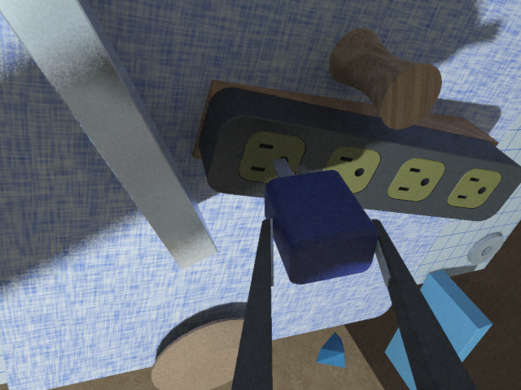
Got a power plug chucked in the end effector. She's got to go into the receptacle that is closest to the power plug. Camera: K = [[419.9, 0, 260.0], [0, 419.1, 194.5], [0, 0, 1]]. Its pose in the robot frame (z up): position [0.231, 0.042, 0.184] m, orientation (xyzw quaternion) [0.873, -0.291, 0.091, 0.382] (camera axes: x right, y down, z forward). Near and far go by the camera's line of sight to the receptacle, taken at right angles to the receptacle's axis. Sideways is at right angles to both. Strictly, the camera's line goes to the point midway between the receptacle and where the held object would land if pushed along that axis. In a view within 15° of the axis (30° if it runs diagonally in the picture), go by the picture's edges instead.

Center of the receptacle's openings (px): (272, 159)
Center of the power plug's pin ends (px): (288, 169)
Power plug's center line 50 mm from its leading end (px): (327, 245)
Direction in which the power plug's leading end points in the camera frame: [-0.24, -0.60, 0.76]
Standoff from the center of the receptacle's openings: 10.2 mm
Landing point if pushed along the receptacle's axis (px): (282, 157)
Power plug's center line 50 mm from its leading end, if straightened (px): (327, 245)
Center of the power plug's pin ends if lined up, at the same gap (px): (277, 171)

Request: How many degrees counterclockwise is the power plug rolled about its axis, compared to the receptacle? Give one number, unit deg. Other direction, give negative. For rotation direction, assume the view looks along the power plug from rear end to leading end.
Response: +19

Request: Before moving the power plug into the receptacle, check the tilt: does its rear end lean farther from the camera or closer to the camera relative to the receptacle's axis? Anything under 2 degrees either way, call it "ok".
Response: ok

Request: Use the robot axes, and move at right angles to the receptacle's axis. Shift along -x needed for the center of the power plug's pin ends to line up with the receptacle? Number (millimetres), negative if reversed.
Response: +4.3

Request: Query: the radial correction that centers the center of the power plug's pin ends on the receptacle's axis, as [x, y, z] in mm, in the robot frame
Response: [-4.3, 2.4, -0.7]

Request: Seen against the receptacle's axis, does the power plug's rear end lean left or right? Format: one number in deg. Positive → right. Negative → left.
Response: 0

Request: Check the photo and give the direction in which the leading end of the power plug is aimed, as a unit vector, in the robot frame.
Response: [0.11, -0.12, -0.99]

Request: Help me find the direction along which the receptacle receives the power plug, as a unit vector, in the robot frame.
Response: [0.11, -0.12, -0.99]
